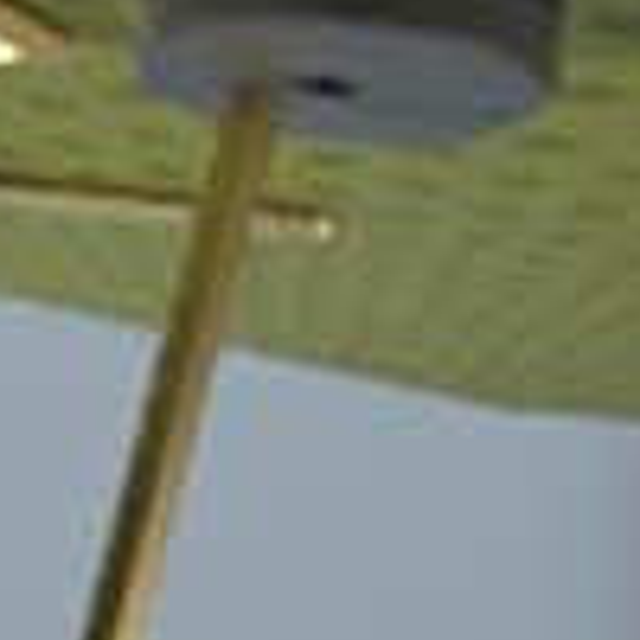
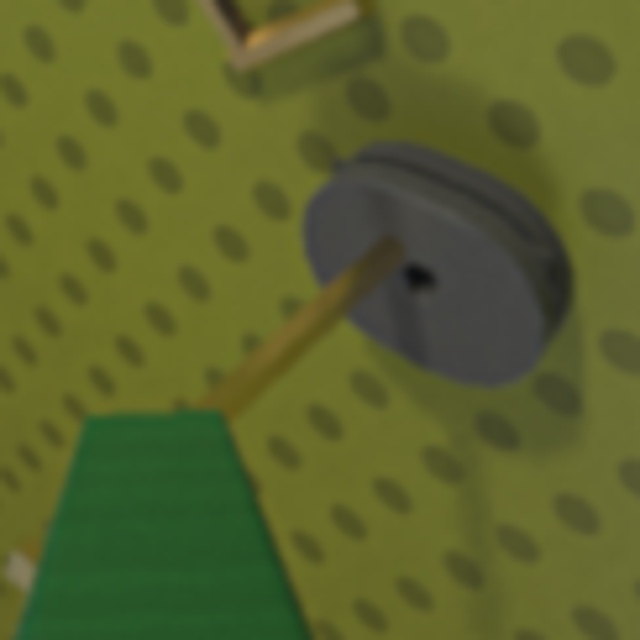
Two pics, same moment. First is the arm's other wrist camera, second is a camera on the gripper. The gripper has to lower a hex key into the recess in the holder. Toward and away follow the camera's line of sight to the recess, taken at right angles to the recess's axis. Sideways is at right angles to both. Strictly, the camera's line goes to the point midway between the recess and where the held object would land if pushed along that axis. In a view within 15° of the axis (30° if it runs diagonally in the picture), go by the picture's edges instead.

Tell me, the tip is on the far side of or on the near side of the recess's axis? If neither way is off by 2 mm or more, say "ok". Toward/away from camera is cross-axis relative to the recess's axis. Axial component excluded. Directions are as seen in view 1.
far side
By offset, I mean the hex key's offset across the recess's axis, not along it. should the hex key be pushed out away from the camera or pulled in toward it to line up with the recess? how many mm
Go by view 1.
pulled in toward the camera, 2 mm
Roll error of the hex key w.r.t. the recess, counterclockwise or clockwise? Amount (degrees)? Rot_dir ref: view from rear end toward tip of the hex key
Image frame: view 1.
Can't tell exactly from this view: probably between 23 degrees clockwise and 14 degrees counterclockwise. I'd look again from closer, or from another side.
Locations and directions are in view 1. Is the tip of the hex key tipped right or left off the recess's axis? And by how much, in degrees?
7 degrees right
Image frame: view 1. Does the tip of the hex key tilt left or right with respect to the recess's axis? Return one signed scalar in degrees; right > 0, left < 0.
7
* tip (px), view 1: x=257, y=93
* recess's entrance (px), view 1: x=321, y=86
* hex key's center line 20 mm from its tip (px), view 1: x=172, y=405
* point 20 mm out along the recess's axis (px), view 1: x=279, y=416
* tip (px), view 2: x=393, y=248
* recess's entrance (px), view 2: x=419, y=281
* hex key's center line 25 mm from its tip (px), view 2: x=261, y=369
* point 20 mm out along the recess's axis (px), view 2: x=322, y=398
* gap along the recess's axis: 0 mm
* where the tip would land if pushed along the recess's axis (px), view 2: x=395, y=247
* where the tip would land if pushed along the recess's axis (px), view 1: x=257, y=88
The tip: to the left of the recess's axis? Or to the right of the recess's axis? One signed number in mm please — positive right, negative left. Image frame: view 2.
-4
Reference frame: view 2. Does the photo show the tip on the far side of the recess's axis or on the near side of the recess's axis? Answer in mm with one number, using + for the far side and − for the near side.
-2
